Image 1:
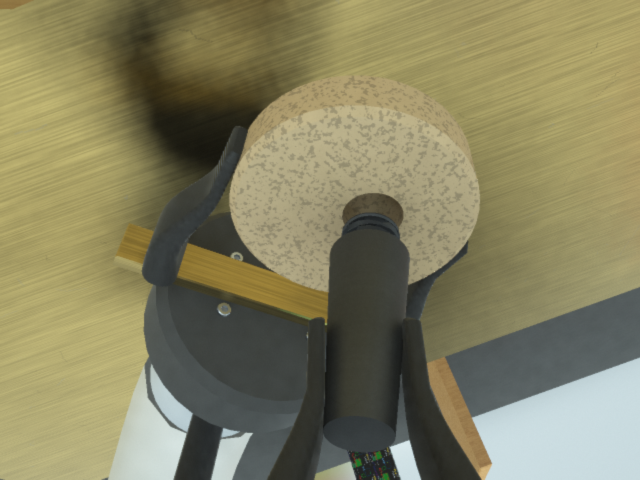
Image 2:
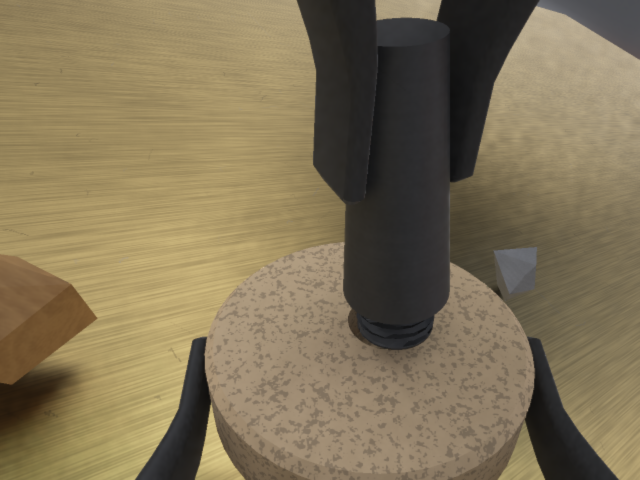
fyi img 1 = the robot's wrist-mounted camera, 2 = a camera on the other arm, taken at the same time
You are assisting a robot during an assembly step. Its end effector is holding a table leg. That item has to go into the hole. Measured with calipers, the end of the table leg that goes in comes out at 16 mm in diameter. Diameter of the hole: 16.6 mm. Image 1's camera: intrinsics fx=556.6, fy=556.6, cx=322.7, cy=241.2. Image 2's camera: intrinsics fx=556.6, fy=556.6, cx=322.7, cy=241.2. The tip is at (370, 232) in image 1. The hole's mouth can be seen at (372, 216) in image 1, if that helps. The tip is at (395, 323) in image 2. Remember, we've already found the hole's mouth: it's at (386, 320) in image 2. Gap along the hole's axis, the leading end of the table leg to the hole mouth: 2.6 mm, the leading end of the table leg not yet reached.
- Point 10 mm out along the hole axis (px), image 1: (373, 242)
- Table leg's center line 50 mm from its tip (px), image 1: (361, 394)
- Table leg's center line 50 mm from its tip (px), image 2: (398, 90)
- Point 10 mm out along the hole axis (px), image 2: (389, 285)
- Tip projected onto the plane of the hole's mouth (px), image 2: (394, 332)
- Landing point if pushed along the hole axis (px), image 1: (370, 226)
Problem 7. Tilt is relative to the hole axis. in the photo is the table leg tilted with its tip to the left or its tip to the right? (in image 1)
right
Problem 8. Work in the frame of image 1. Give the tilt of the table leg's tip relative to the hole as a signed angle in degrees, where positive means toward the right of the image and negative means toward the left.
+3.2°
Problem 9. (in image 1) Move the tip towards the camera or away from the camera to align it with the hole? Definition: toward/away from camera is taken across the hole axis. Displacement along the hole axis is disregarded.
Towards
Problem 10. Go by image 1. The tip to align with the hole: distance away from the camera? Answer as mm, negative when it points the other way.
-3.7
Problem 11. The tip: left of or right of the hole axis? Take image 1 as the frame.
Left
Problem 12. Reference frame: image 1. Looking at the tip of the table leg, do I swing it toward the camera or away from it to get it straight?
Toward
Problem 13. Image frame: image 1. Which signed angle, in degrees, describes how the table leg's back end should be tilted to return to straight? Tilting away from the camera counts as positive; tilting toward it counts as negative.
+2.0°
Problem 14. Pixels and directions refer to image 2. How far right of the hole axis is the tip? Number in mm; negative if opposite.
1.9
